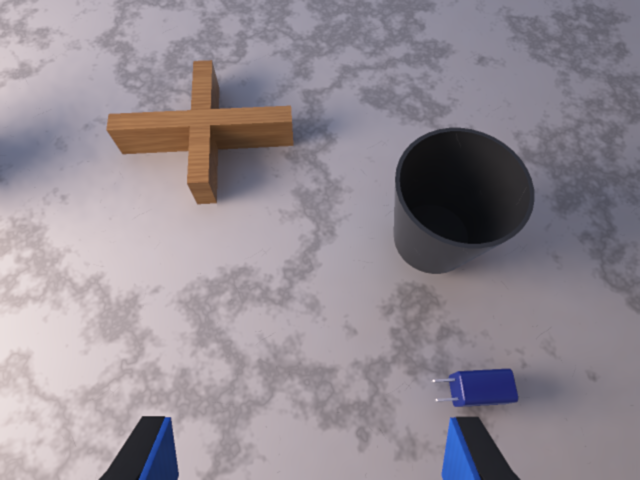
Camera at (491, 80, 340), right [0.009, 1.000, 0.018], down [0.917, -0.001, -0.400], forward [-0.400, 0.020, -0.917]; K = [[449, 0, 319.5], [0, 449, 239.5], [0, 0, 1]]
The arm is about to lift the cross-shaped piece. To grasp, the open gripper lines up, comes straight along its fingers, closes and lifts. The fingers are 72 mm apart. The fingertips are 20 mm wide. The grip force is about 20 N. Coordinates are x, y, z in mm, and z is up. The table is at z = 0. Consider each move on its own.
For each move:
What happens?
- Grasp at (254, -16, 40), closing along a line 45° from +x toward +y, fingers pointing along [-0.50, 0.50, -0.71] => It slips out of the fingers as they lift.
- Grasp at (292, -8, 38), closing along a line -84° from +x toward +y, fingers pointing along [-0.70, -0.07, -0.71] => It's held firmly, and lifts cleanly.
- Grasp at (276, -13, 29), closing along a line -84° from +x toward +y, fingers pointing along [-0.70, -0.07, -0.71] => It's held firmly, and lifts cleanly.
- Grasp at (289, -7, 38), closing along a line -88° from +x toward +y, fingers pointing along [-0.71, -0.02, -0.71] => It's held firmly, and lifts cleanly.
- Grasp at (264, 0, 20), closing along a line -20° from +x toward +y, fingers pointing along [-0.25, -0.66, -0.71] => A finger hits the cross-shaped piece on the way in.
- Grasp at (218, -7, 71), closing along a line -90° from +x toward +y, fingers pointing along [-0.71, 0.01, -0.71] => The fingers miss it, and close on air.
